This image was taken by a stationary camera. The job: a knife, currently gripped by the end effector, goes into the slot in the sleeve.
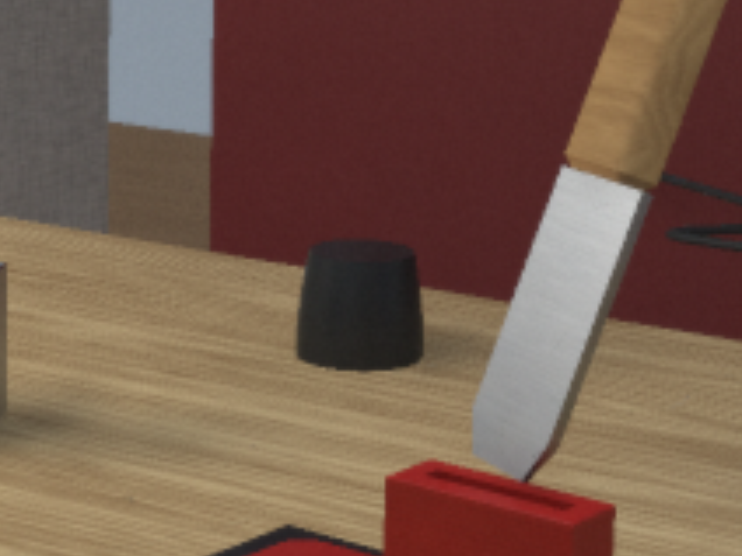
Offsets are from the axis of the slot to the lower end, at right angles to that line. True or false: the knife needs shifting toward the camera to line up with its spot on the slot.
True
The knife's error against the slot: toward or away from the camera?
Away
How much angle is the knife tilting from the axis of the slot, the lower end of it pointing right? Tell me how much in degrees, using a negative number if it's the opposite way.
-18
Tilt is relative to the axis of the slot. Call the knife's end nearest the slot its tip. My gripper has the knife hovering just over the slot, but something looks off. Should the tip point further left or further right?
Further right.
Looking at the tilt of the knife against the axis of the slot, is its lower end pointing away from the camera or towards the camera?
Towards
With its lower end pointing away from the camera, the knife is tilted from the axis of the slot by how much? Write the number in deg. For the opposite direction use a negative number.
-12
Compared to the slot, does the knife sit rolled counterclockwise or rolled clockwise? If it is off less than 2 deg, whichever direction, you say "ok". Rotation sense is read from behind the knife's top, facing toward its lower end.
Clockwise
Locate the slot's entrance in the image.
(499, 489)
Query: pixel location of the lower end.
(499, 468)
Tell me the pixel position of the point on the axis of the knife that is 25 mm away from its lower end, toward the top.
(548, 337)
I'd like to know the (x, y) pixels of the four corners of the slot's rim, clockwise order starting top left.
(423, 474), (437, 469), (576, 504), (564, 510)
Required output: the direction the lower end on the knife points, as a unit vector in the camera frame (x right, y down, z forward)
[-0.35, 0.94, 0.02]
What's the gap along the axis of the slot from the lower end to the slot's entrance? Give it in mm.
1.8 mm
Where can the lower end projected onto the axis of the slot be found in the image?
(499, 479)
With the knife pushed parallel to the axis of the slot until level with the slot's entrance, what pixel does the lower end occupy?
(498, 478)
